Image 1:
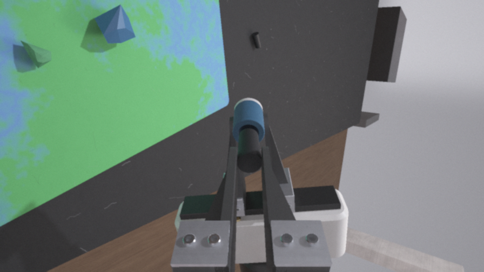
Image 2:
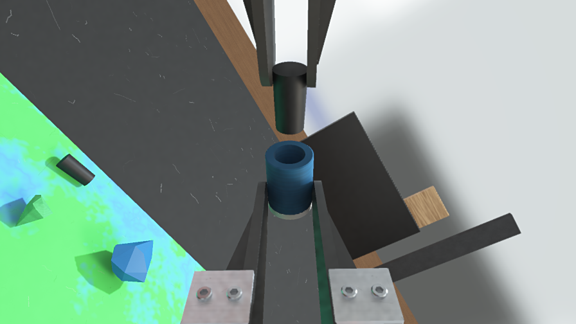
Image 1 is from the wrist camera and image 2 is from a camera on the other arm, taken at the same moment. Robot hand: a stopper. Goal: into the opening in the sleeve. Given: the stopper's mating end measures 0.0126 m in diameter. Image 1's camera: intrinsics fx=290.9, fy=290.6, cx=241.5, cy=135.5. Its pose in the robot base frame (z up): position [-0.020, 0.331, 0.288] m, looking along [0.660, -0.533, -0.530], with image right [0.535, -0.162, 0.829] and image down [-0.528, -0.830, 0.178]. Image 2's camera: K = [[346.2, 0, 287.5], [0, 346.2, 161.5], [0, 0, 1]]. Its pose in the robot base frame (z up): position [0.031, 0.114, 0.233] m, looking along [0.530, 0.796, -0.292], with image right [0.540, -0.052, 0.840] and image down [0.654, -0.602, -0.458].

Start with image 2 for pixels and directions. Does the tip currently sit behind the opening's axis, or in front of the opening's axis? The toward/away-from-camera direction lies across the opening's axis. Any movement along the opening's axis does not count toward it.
behind
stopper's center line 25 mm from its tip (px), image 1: (249, 163)
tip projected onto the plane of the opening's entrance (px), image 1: (248, 127)
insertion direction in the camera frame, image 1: [0.01, -0.56, 0.83]
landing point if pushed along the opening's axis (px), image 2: (290, 147)
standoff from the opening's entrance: 10.6 mm
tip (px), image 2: (289, 126)
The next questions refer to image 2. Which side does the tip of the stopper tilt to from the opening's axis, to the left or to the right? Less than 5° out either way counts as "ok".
ok
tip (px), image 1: (248, 136)
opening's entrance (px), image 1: (248, 133)
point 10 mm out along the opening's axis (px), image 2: (289, 134)
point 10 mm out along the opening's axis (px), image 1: (248, 142)
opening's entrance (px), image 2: (289, 154)
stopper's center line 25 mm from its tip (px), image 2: (290, 69)
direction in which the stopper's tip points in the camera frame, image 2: [0.00, 0.78, 0.63]
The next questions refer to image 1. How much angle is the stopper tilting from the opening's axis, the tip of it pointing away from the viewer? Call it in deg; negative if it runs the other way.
0
